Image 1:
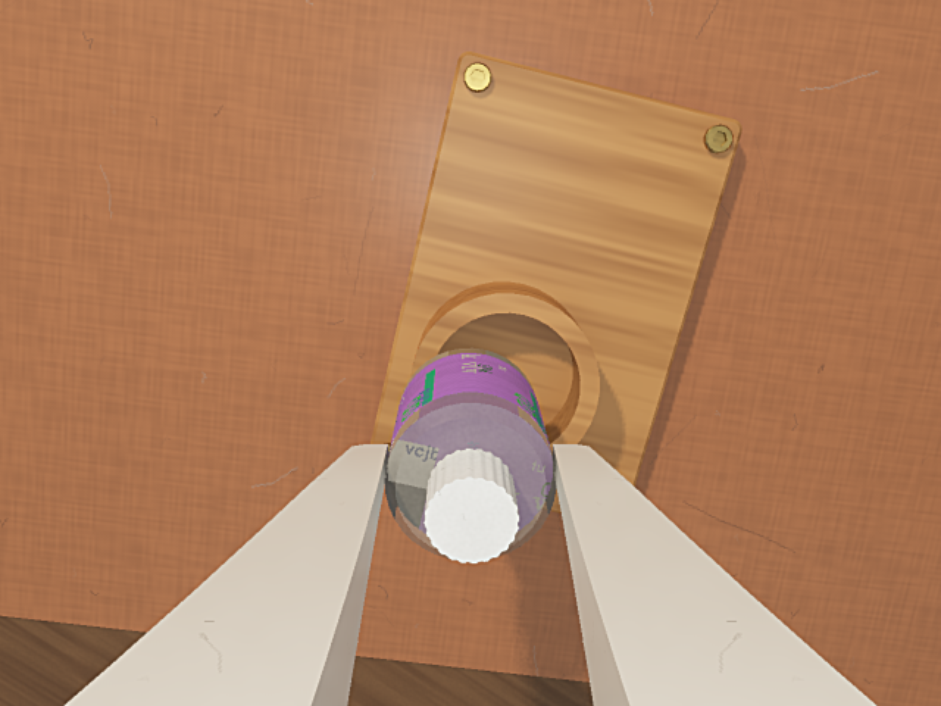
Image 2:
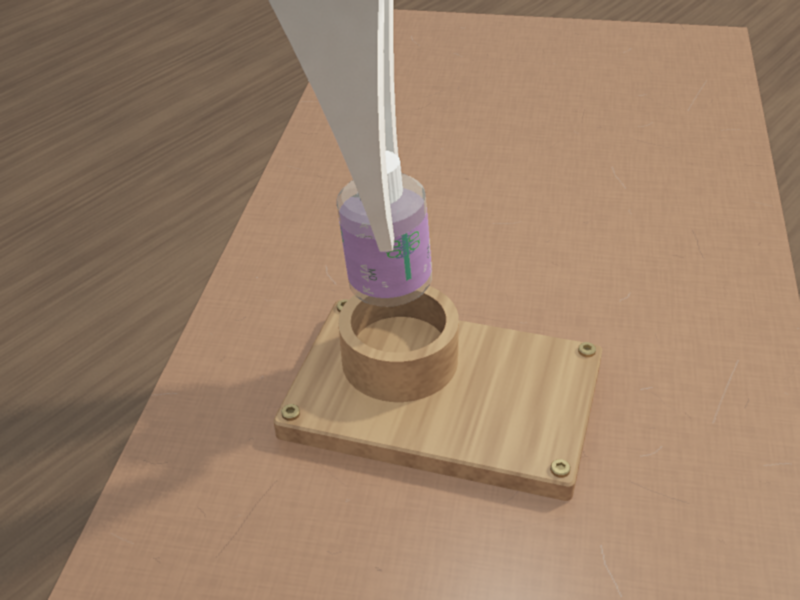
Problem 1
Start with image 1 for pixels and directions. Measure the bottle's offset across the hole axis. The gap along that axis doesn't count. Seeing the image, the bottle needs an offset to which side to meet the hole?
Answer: The right
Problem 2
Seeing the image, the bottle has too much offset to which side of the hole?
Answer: The left
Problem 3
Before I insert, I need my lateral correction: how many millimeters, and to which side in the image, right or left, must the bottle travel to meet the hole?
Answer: 8.5 mm, right
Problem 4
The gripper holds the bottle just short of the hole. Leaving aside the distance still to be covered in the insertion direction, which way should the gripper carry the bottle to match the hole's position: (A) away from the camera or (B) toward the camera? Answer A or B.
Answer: B
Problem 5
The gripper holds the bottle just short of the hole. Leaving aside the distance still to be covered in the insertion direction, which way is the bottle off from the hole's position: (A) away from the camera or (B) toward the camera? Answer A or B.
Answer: A
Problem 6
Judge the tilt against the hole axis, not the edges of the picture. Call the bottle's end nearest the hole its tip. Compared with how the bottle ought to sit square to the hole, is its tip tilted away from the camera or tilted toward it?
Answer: Toward it
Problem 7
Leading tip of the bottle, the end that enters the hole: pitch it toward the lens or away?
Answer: Away
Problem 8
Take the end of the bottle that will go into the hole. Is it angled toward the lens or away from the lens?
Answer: Toward the lens
